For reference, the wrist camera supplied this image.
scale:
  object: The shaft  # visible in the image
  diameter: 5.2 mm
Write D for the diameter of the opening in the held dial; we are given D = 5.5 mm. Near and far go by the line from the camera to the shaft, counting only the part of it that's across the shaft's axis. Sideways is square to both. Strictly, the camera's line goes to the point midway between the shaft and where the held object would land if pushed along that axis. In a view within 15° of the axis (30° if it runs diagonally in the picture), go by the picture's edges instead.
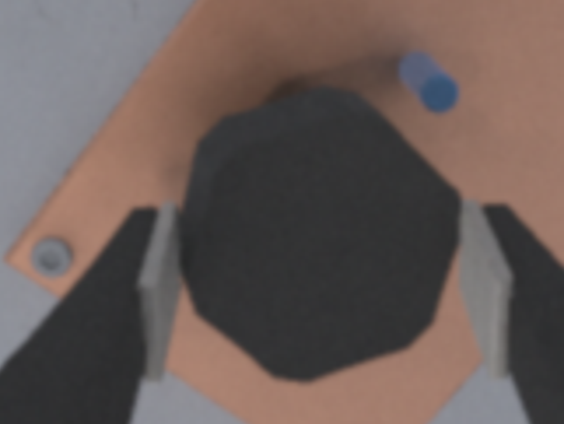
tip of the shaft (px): (440, 94)
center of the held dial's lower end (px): (303, 216)

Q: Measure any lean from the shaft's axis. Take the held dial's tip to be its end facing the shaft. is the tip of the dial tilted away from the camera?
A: no

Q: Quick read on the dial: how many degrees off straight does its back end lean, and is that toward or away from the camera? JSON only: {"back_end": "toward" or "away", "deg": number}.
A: {"back_end": "away", "deg": 7}
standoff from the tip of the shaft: 2.9 mm

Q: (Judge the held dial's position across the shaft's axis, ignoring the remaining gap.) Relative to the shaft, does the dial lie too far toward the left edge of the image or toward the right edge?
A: It lies too far toward the left edge.
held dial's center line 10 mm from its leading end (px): (322, 243)
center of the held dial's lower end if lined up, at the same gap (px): (444, 99)
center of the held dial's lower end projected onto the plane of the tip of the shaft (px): (301, 209)

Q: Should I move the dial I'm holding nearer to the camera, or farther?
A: I should move it nearer.

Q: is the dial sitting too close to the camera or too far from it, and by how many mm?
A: too far from the camera, 5.0 mm

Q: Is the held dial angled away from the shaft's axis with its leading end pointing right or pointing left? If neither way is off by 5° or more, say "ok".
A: left
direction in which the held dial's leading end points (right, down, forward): [-0.23, -0.35, 0.91]
